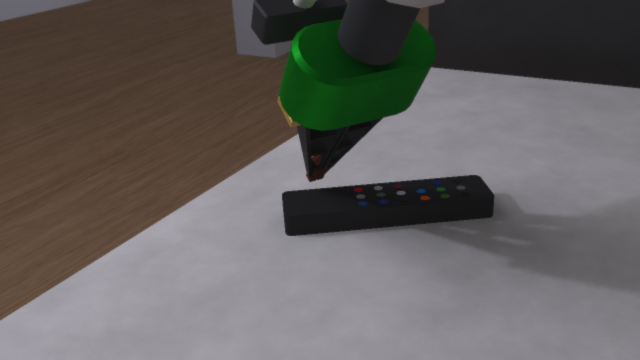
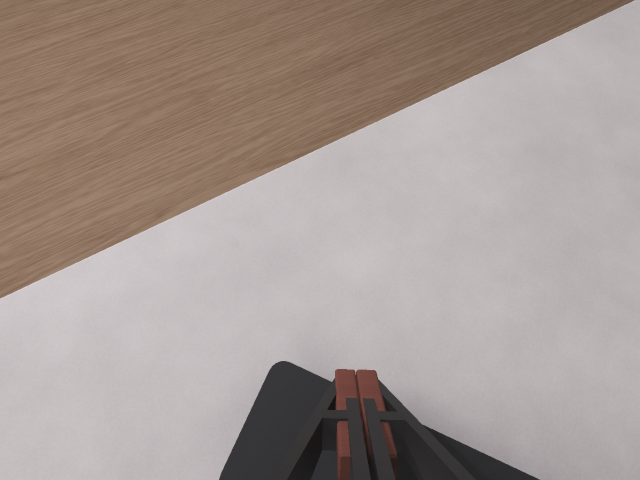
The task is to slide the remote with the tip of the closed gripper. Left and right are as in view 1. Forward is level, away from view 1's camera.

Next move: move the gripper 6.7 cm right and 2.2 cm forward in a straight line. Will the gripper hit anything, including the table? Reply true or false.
false
